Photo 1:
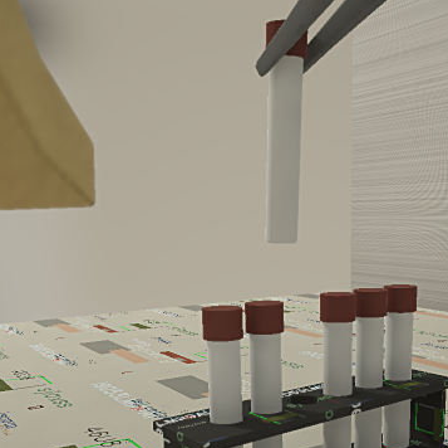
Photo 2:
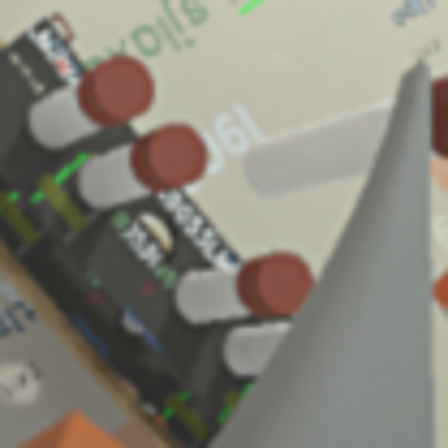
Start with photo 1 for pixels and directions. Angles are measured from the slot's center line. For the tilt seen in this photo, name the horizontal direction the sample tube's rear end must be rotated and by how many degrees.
Left, 2°
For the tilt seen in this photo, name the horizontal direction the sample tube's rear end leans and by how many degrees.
Right, 2°
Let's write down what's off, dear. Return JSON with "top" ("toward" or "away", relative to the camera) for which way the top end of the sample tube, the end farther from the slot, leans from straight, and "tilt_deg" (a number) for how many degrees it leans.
{"top": "toward", "tilt_deg": 2}
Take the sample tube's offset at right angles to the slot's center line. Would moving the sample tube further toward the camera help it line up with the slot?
No
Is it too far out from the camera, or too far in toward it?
Too far in toward the camera, 3.2 mm.
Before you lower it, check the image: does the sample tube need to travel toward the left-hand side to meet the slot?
No
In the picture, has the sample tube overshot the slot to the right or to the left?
It has overshot to the left.
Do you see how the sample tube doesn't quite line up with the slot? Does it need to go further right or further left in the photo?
It needs to go further right.
